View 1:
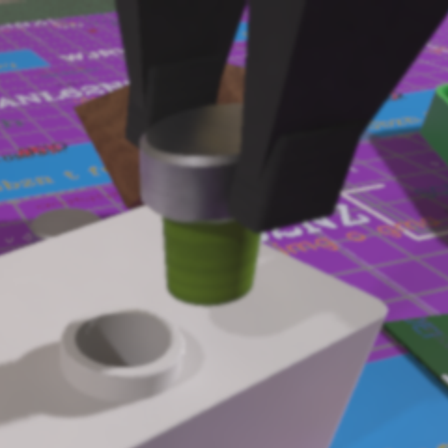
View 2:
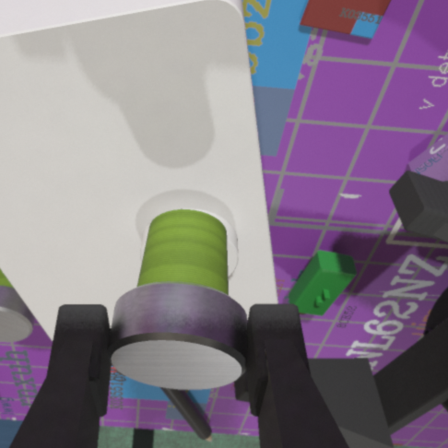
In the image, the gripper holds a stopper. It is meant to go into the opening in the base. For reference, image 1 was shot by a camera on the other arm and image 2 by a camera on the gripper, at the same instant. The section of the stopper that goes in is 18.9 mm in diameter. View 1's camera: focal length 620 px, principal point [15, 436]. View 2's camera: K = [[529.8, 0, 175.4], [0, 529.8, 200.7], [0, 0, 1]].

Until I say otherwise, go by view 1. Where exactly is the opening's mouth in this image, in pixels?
[121, 338]
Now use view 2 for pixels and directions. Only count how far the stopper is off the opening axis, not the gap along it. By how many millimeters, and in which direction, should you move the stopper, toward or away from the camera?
19.9 mm away from the camera
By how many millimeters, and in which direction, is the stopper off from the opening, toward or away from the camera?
19.9 mm toward the camera
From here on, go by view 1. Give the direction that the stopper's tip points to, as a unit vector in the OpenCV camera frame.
[0.17, 0.71, 0.68]
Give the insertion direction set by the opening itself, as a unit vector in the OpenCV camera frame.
[0.05, 0.72, 0.69]
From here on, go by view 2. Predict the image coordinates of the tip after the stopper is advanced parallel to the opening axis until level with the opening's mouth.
[188, 207]
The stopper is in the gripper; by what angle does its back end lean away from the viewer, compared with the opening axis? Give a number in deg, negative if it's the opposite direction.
+7
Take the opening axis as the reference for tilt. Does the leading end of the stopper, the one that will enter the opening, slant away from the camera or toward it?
toward
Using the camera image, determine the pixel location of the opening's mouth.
[189, 260]
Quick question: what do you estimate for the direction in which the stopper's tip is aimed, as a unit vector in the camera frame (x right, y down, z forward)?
[0.09, -0.79, 0.61]
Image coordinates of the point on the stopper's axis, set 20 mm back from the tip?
[180, 315]
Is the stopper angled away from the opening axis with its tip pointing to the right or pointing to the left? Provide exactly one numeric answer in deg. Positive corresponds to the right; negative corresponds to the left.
+3
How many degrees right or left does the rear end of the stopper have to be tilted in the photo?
3° right.
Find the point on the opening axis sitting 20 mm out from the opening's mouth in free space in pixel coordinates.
[187, 328]
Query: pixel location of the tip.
[187, 232]
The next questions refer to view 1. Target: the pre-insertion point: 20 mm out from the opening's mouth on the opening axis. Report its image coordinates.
[129, 250]
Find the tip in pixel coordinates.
[209, 283]
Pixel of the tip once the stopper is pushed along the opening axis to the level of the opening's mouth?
[202, 315]
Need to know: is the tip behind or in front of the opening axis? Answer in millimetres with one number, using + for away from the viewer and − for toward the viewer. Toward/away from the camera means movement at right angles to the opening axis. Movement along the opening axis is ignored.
+11.8
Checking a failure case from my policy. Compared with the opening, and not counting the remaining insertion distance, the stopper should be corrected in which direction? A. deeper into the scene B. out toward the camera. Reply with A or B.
B
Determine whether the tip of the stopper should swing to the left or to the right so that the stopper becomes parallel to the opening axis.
left
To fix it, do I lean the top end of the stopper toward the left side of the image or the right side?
Right side
